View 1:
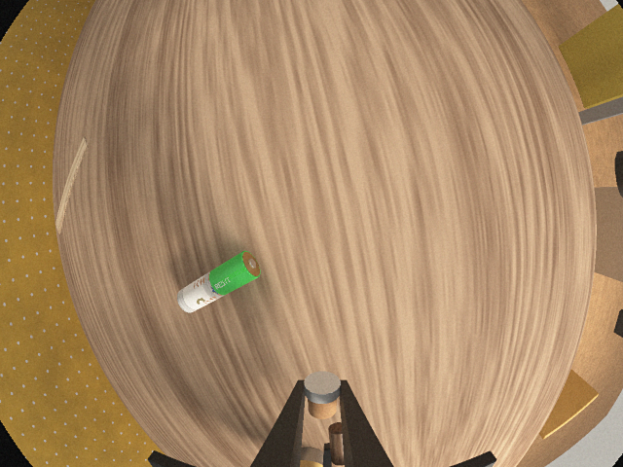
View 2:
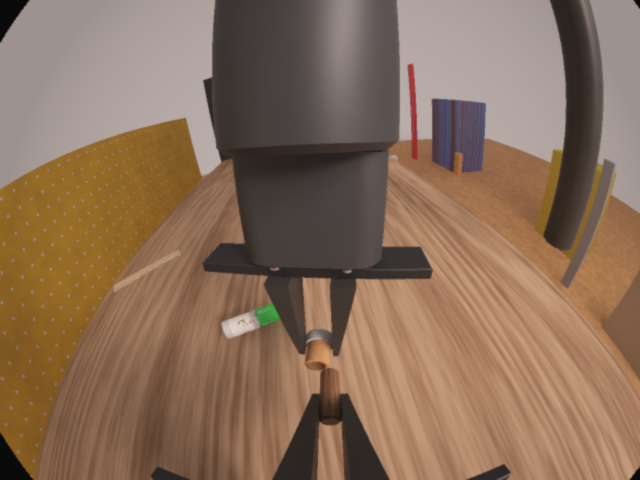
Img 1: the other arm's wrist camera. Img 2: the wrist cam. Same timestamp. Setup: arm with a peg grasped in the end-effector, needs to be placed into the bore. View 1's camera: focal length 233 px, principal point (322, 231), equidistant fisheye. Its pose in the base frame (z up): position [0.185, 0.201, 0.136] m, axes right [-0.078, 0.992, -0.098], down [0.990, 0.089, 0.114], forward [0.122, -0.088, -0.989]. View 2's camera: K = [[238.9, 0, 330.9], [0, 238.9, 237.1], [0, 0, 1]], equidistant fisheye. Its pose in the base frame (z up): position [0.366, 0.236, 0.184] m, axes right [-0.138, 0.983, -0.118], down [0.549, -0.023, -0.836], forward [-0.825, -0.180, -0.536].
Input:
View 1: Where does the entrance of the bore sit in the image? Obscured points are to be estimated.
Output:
(322, 409)
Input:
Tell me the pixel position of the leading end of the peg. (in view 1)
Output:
(338, 426)
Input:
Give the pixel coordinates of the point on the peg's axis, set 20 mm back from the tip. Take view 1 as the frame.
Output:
(339, 447)
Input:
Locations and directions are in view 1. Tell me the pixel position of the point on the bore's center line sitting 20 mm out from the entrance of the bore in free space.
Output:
(322, 427)
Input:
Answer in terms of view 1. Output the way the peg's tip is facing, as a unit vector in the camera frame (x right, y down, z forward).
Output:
[-0.07, -0.99, 0.11]
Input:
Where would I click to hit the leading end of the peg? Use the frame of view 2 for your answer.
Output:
(329, 372)
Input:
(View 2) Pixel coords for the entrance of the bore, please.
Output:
(316, 366)
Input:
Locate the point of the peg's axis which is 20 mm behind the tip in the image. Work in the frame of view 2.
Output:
(330, 400)
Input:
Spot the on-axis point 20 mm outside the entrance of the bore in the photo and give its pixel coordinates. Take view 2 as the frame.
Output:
(313, 394)
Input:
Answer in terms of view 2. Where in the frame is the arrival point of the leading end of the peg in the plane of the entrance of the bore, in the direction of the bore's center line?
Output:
(330, 361)
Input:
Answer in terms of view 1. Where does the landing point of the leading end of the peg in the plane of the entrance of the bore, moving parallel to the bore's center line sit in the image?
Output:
(338, 419)
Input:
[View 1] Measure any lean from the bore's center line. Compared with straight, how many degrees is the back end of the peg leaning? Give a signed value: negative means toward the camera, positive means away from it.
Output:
-11.9°
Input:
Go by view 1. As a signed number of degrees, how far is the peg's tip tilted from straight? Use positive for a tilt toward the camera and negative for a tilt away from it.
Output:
-11.9°
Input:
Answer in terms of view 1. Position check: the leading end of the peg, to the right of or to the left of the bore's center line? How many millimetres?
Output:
right, 9.4 mm
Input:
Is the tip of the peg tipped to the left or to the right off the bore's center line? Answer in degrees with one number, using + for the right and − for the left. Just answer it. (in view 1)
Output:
-4.8
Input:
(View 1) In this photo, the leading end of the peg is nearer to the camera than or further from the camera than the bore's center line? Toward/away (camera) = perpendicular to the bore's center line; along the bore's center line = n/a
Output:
nearer
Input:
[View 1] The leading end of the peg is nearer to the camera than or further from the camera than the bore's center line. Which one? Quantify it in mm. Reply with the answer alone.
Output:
nearer, 7.7 mm
